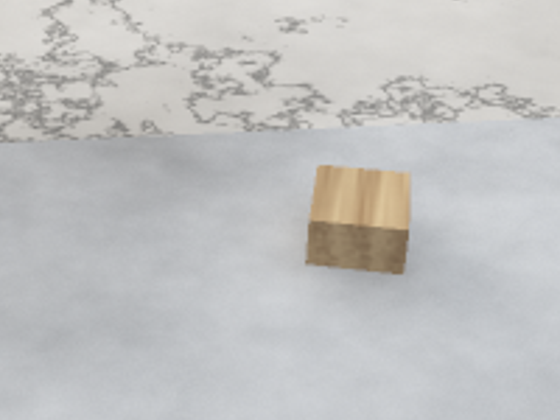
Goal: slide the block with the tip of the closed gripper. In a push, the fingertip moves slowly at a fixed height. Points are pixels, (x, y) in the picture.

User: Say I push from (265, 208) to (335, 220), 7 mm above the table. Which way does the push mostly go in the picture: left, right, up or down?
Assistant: right

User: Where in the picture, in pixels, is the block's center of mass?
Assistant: (358, 217)

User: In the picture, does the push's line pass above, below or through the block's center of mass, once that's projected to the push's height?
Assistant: Through it

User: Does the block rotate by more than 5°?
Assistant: No.
